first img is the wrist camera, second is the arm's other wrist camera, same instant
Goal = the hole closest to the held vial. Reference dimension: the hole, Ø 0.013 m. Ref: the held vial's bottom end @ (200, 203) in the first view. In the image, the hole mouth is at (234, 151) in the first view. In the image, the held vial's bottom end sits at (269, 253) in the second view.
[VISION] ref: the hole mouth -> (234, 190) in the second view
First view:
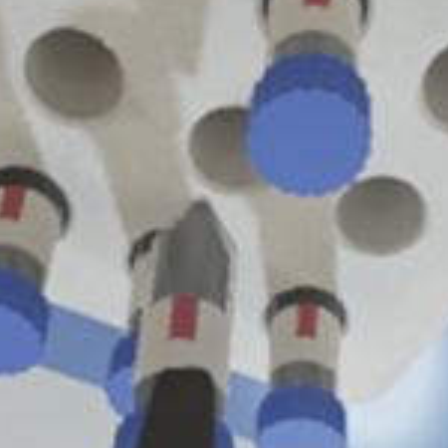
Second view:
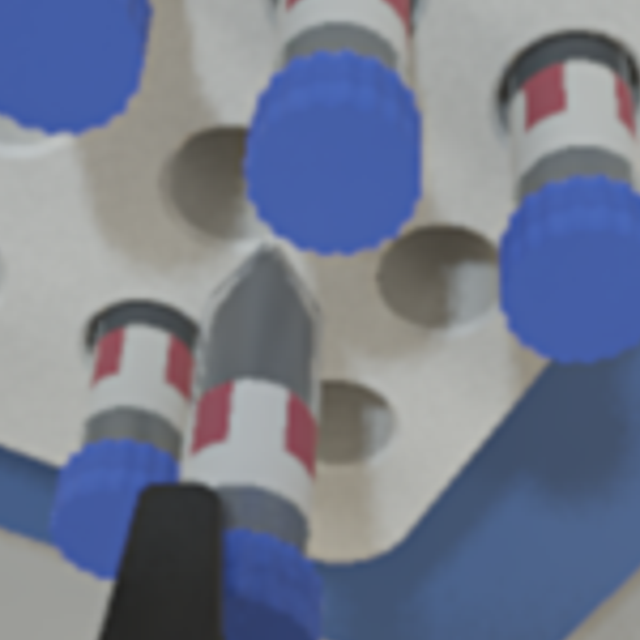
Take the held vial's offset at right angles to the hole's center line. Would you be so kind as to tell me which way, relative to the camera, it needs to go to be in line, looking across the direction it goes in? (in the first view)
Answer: Toward the camera
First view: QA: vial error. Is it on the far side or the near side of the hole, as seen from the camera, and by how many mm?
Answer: Far side, 1 mm
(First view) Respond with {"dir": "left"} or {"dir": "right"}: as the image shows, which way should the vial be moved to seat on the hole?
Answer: {"dir": "right"}
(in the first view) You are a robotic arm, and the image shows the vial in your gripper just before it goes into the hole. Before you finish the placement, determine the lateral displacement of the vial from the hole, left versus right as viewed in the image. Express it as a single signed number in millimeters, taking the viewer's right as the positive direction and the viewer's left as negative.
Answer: -4 mm
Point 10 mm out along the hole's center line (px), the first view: (230, 200)
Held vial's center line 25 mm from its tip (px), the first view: (185, 342)
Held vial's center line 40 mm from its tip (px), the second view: (237, 585)
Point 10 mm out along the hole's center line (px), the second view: (226, 259)
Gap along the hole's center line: 0.010 m
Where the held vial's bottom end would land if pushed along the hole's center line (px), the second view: (275, 185)
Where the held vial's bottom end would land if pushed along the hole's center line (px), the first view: (205, 155)
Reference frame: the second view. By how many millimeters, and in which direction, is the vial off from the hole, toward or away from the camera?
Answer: 1 mm toward the camera
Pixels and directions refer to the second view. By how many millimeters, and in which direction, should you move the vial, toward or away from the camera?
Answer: 1 mm away from the camera
